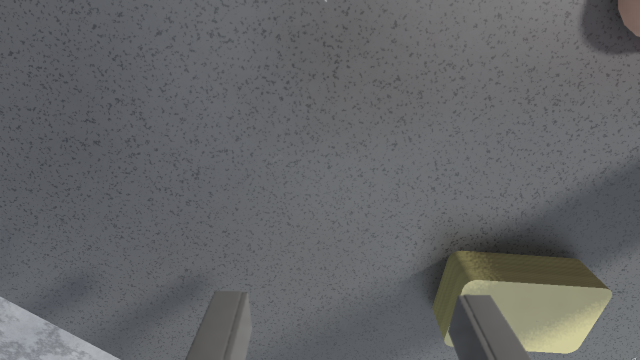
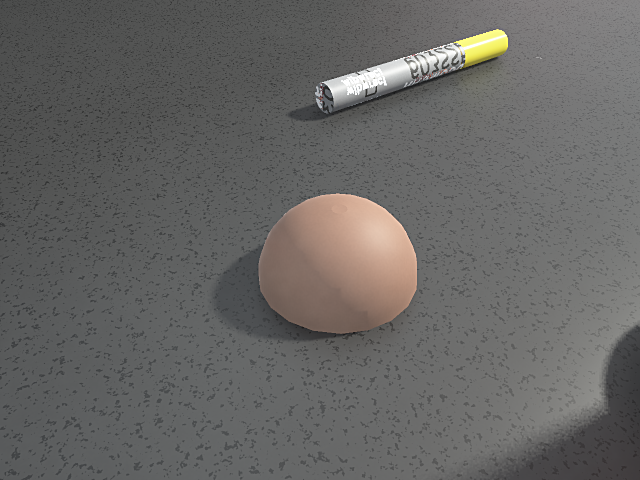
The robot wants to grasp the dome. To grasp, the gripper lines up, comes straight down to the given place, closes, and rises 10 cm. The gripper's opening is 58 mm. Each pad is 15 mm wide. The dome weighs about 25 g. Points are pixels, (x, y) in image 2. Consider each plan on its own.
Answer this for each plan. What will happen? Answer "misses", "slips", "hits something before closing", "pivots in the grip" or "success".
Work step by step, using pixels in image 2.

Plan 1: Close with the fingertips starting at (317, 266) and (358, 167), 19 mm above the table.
Way in: a finger hits the dome at (321, 267).
Answer: hits something before closing

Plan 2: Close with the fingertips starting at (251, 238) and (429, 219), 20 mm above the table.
Way in: clear.
The fingers overlap it by 7 mm from their tips.
They meet a corner or a slope.
That's too steep for friction to hold.
Answer: slips
